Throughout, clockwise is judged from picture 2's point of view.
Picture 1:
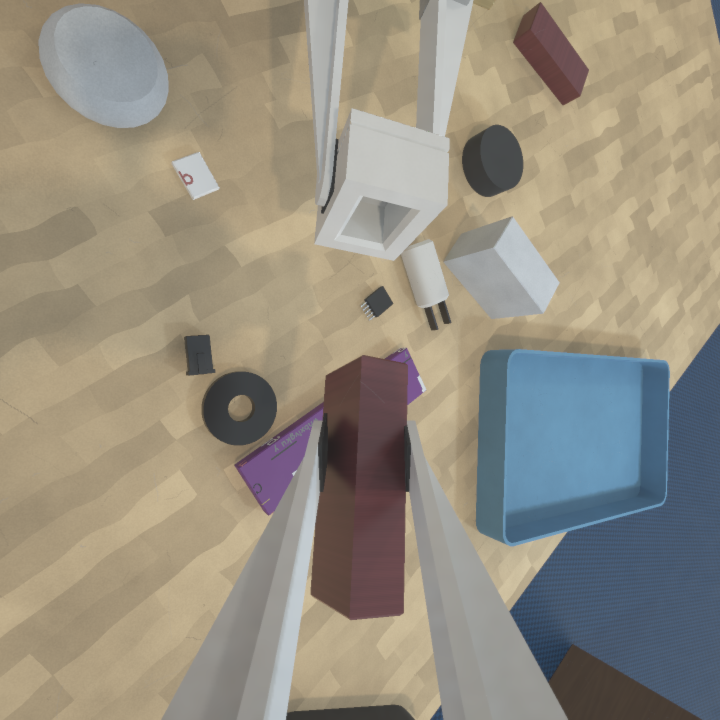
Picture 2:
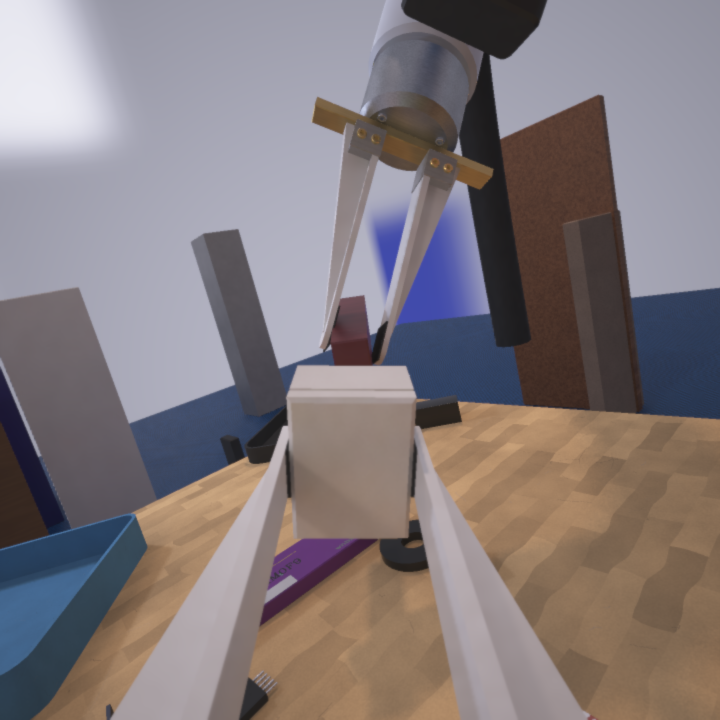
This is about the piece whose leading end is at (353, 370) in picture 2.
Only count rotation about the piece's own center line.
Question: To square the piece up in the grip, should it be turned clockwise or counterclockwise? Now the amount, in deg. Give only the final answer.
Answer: clockwise, 27 deg
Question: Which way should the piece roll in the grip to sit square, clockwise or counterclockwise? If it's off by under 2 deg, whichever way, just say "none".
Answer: clockwise
